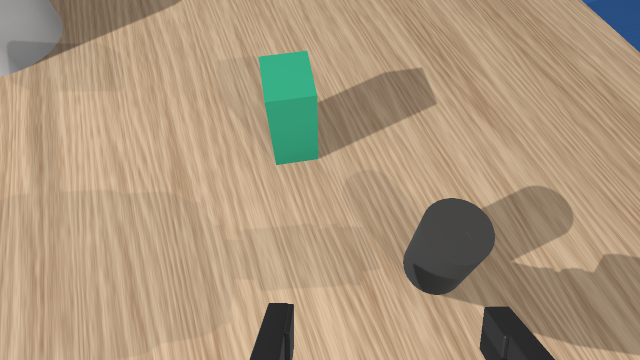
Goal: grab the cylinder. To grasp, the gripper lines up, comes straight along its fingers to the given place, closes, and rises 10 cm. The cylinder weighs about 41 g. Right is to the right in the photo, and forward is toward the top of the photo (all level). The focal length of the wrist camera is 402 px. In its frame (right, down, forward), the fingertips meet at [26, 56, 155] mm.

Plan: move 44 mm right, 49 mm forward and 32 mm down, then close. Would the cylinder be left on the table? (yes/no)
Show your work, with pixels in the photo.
Open fingertips: [386, 237] and [527, 239]
Their height above the table: 30 mm
Way in: clear.
The fingers overlap it by 29 mm from their tips.
Width at the pads: 34 mm
Once gripped, the pads press on it head-on.
Weight: about 41 g
Center of mass: [444, 249]
The pads can hold that.
Answer: no

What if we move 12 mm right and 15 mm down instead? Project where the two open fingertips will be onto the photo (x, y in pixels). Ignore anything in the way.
[324, 331] and [498, 334]

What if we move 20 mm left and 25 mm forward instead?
[248, 261] and [421, 264]

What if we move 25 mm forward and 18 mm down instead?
[298, 274] and [456, 276]

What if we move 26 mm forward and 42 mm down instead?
[301, 288] and [443, 290]
